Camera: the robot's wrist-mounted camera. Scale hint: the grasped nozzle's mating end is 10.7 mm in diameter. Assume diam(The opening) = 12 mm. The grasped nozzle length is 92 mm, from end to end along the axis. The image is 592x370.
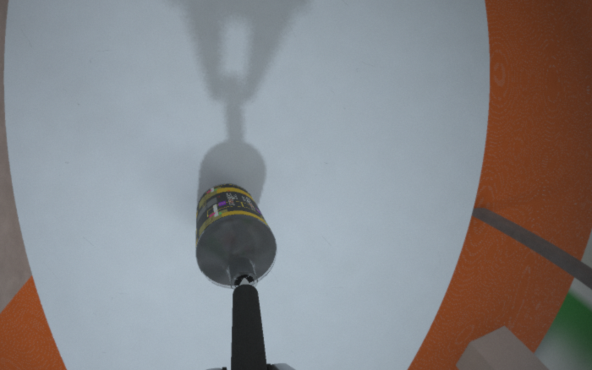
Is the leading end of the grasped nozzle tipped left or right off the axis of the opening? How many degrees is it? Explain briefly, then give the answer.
Leading end at (244,279)
50 mm back along its center line: (247,334)
If it were straight, that would be at (259,340)
The difference has a component of 10.6 px left
At about 2.31 px/mm, that's 10.6 / 2.31 = 4.6 mm
Its rear end leans asin(4.6 / 50) = 5° that way, so its leading end points right
=> right, 5°
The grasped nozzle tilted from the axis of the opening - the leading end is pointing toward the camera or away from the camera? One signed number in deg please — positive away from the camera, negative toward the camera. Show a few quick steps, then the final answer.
If it were straight, the grasped nozzle would be seen about 35° from end-on
It's seen about 29° from end-on
Its rear end leans 35 - 29 = 6° toward the camera, so its leading end points away from the camera
=> 6
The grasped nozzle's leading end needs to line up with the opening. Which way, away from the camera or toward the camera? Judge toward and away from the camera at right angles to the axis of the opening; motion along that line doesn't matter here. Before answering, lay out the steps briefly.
Leading end at (244,279), opening at (244,283)
Gap along the axis ≈ 1.4 mm
Pushed straight in, it lands at (244,278)
Its miss has a component of 4.5 px toward the camera
Scale that way ≈ 1.39 px/mm
Offset = 4.5 / 1.39 = 3.2 mm
=> away
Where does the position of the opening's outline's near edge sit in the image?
(242,274)
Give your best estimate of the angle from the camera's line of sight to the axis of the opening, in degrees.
35°
